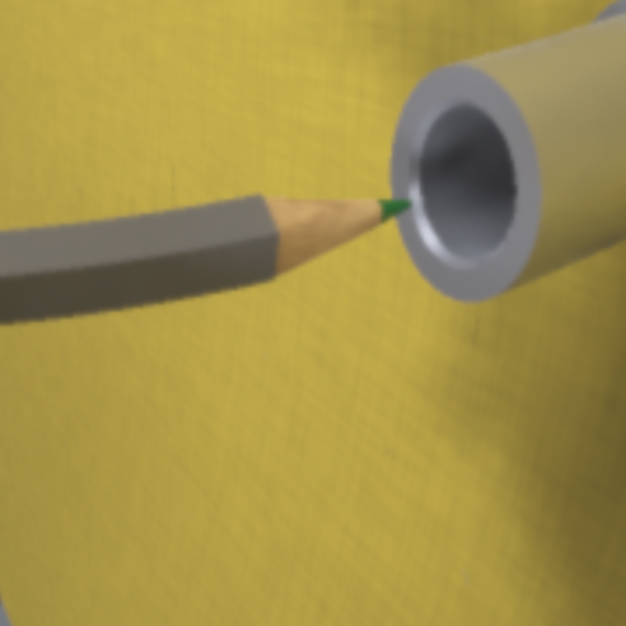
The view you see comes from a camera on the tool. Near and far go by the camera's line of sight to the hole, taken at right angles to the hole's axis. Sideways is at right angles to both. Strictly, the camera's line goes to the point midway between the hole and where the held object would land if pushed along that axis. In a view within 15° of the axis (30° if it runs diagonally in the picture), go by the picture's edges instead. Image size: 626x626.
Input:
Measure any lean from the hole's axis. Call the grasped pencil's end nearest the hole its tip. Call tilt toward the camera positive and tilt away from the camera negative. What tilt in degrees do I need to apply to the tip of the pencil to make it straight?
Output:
-2°
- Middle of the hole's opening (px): x=459, y=185
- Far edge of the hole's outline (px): x=414, y=198
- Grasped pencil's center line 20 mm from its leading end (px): x=236, y=244
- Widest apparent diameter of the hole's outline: 155 px
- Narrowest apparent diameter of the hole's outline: 97 px
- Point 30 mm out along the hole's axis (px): x=207, y=249
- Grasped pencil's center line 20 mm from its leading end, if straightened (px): x=240, y=246
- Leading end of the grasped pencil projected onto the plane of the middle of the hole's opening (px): x=456, y=189
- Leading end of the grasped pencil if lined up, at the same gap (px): x=412, y=199
